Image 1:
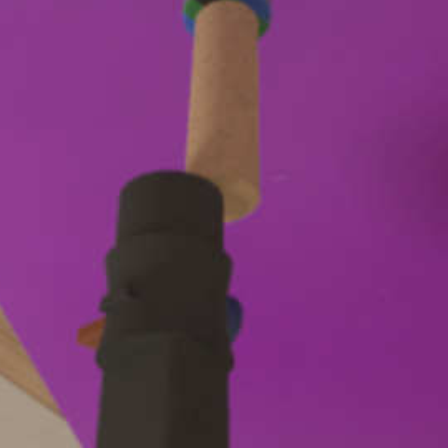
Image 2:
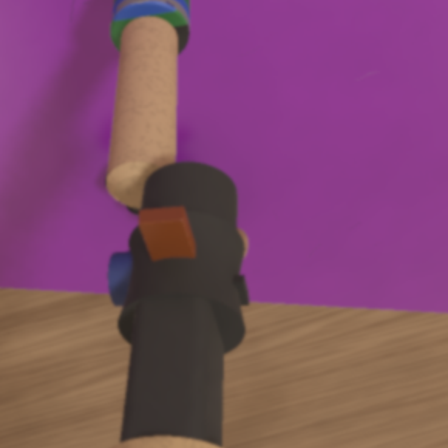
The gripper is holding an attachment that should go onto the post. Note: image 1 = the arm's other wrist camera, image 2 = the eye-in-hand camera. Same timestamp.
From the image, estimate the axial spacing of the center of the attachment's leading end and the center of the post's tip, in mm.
3.4 mm
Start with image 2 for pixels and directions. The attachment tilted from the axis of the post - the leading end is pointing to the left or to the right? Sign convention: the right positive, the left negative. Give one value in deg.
3
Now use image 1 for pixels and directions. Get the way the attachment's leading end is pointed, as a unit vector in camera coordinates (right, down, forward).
[0.02, -0.78, 0.62]
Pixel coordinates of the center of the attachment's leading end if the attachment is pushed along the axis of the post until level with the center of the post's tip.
x=172, y=184
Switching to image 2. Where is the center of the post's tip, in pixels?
x=140, y=192
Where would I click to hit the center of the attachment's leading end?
x=190, y=192
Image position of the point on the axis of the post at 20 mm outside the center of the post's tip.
x=135, y=271
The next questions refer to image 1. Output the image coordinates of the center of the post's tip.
x=221, y=206
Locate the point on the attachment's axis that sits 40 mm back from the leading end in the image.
x=162, y=418
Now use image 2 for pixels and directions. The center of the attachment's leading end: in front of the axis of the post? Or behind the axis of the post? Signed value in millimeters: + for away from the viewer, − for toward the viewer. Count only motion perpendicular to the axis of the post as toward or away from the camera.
-4.3
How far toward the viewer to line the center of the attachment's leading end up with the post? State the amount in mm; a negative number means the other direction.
-4.3
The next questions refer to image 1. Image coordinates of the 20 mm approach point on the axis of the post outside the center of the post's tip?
x=218, y=299
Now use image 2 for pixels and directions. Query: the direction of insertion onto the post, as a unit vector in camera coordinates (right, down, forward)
[0.00, -0.68, 0.73]
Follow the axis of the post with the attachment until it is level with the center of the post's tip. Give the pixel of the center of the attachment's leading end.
x=190, y=179
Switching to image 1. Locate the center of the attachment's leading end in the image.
x=171, y=199
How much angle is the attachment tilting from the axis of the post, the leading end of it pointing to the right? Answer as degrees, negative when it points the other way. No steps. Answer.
-2
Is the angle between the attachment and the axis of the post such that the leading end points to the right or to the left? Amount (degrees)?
Left, 2°
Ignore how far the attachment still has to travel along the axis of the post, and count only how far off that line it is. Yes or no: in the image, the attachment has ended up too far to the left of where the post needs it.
Yes
